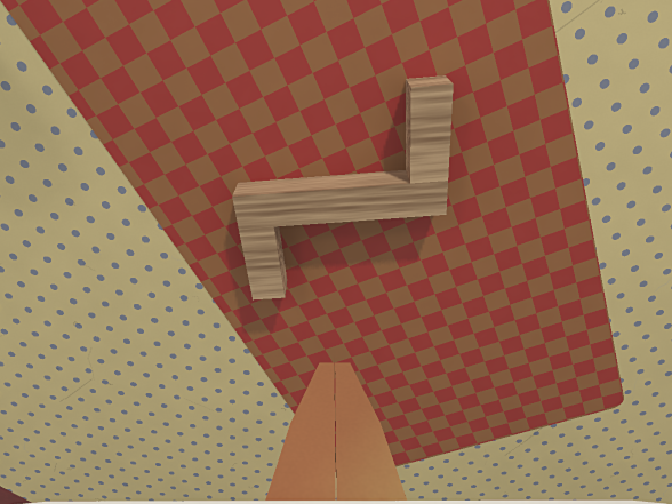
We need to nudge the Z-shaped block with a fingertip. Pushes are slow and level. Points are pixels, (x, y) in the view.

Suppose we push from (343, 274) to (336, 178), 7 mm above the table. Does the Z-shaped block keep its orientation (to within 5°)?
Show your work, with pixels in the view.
In the view, it goes mostly up.
The center of mass is at (339, 198).
The push's line passes through the center of mass.
Pushing up, through the center of mass, slides it with almost no turn.
Answer: Yes.
